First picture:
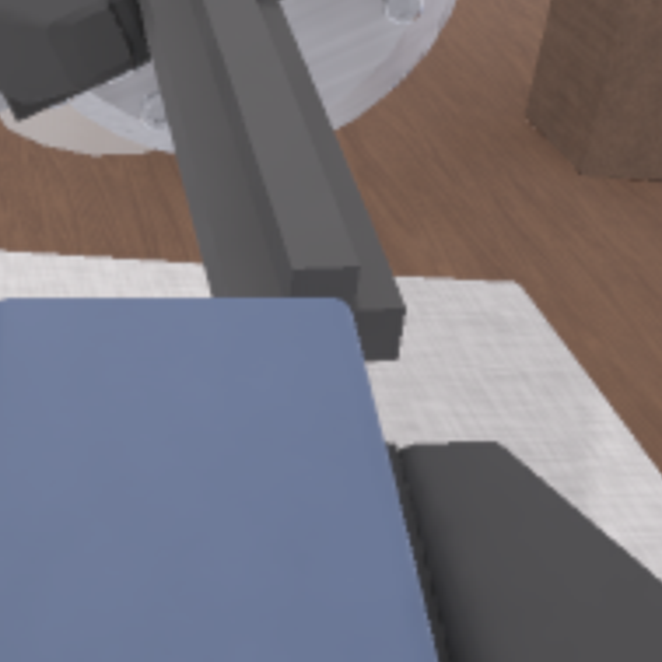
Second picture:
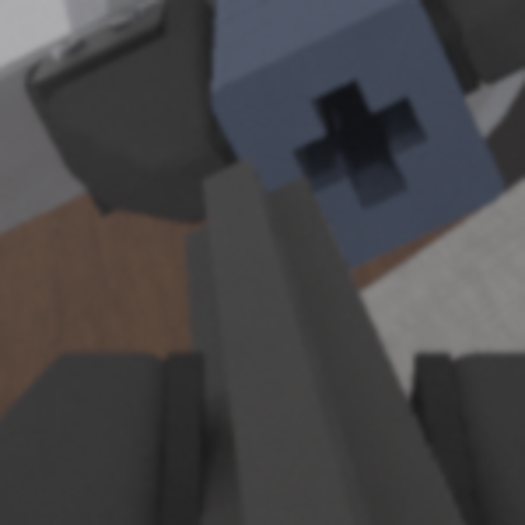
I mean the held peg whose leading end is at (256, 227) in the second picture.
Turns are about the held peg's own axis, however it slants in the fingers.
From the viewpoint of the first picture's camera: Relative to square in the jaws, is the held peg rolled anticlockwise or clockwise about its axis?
clockwise
